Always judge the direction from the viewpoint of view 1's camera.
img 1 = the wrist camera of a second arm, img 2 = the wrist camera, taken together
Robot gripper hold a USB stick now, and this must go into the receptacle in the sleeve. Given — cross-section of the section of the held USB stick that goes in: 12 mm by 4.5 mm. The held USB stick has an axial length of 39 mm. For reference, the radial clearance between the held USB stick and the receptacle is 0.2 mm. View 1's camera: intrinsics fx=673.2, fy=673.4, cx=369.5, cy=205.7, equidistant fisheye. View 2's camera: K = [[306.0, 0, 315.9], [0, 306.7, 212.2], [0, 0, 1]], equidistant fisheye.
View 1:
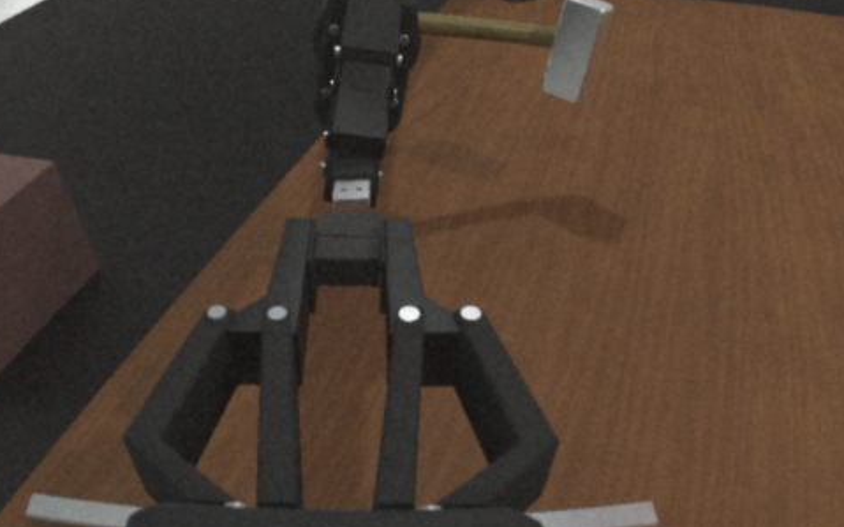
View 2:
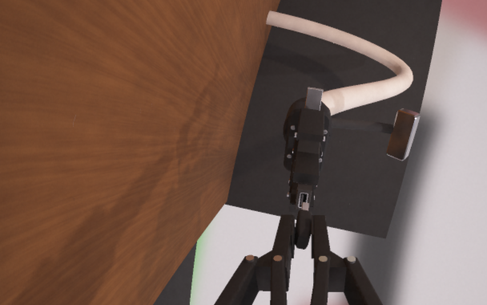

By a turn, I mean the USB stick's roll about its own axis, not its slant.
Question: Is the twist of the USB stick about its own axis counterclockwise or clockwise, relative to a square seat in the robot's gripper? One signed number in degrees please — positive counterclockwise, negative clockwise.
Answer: 12
